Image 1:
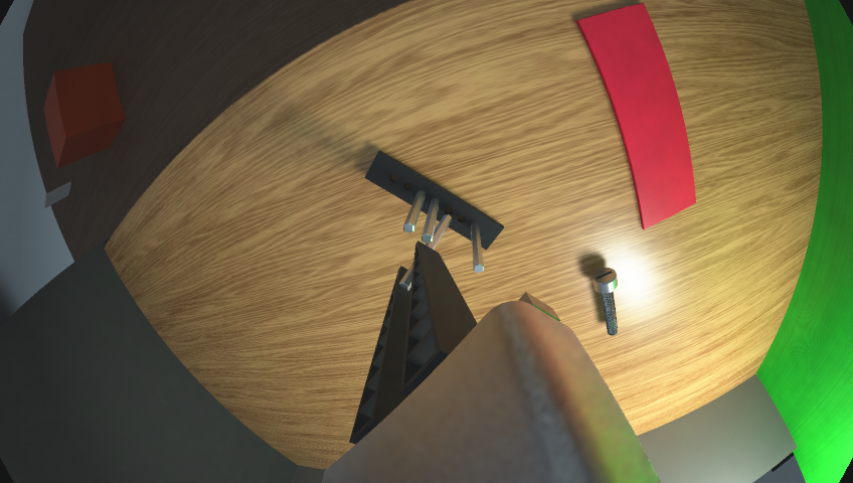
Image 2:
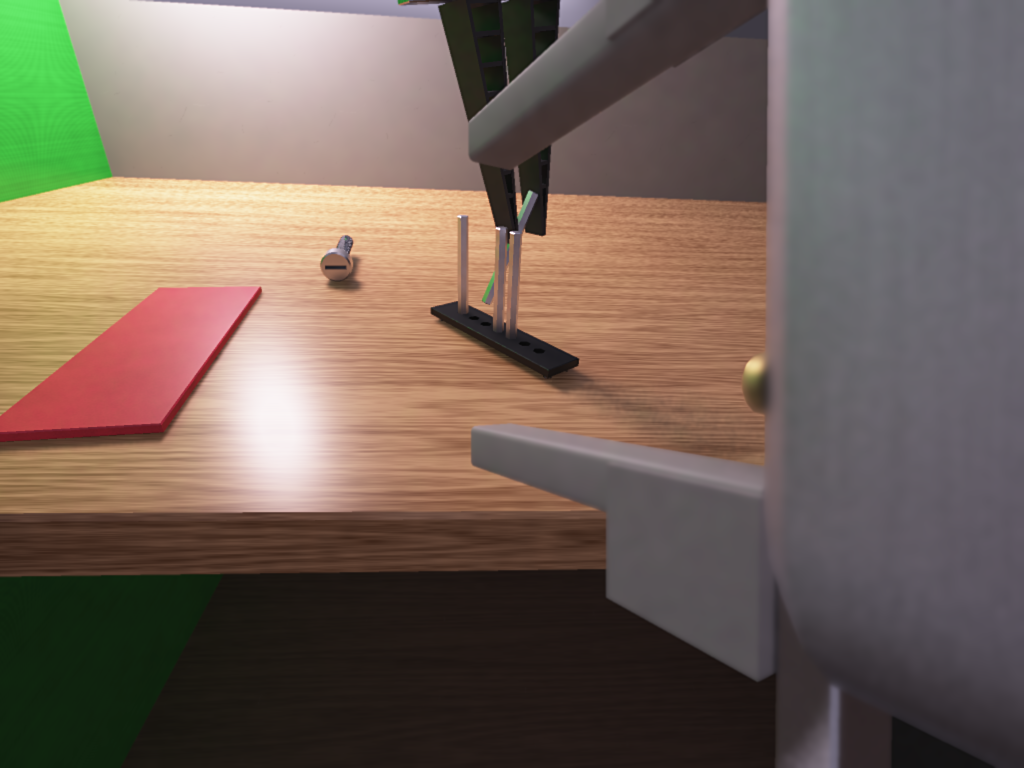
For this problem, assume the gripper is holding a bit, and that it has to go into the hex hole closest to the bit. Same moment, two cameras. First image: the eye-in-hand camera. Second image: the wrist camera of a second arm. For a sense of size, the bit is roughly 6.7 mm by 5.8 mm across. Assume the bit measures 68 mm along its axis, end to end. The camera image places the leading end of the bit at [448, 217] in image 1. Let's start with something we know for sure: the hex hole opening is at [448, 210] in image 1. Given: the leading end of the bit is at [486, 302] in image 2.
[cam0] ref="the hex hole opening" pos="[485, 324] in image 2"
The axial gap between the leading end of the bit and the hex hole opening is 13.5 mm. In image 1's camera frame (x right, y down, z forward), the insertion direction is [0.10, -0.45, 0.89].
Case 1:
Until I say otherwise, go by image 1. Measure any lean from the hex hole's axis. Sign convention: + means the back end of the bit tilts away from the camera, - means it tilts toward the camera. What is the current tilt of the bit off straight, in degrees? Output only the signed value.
+15
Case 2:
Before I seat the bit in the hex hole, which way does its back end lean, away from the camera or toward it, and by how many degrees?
Away from the camera, by 15 degrees.
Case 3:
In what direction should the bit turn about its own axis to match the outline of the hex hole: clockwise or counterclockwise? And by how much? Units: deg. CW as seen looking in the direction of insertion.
Can't tell exactly from this view: probably between 22° clockwise and 7° counterclockwise. A closer look or another angle would help.
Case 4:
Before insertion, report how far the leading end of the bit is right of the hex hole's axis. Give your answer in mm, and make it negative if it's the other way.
0.1
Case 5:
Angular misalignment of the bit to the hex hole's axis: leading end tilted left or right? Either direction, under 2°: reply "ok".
Right
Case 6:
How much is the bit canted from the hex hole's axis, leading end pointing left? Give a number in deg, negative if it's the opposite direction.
-17
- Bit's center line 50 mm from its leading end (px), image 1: [417, 265]
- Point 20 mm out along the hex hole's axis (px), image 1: [447, 221]
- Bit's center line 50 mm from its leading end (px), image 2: [521, 222]
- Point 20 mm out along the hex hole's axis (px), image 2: [486, 292]
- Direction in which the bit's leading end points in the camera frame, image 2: [-0.41, 0.85, 0.33]
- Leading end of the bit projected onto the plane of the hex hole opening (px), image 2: [485, 323]
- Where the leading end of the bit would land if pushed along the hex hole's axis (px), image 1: [448, 210]
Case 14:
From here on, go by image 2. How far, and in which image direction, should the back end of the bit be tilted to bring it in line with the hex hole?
22° to the left
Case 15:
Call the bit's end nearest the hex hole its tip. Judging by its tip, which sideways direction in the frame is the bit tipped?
Left
